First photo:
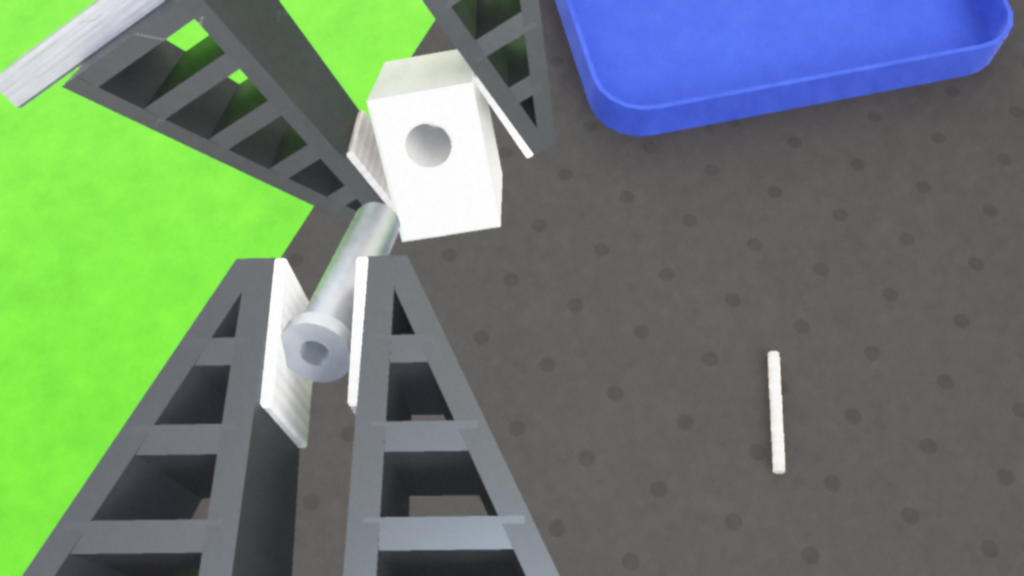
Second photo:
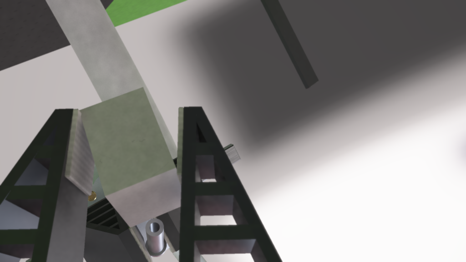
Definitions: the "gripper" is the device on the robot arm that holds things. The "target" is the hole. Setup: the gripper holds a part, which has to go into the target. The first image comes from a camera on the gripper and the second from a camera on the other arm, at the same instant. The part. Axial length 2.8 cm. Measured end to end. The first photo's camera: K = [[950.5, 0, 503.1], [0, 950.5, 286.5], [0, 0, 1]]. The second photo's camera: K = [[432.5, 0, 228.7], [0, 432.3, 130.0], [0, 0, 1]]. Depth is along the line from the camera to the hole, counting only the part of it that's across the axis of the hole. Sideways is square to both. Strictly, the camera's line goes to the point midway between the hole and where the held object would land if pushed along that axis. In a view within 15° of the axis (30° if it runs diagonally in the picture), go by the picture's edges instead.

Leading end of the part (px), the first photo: [377, 222]
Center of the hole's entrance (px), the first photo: [427, 147]
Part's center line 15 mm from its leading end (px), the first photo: [347, 285]
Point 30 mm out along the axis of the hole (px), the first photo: [409, 224]
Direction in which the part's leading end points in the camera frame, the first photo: [0.14, -0.57, 0.81]
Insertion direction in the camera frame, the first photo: [0.01, -0.47, 0.88]
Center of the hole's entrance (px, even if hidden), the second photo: [148, 189]
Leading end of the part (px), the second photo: [154, 227]
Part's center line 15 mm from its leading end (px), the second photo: [155, 238]
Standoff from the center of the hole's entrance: 29.0 mm
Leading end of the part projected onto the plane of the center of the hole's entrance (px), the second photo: [135, 196]
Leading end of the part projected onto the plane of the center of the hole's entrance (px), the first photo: [401, 148]

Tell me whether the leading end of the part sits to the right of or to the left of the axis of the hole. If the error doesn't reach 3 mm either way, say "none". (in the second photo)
Left

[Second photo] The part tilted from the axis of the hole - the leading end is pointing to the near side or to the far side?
Near side

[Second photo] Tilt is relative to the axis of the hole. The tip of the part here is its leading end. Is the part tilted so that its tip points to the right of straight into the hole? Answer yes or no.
yes

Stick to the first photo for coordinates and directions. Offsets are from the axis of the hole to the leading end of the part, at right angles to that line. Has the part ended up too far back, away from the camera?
Yes

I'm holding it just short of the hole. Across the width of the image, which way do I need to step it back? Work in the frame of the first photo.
To the right.
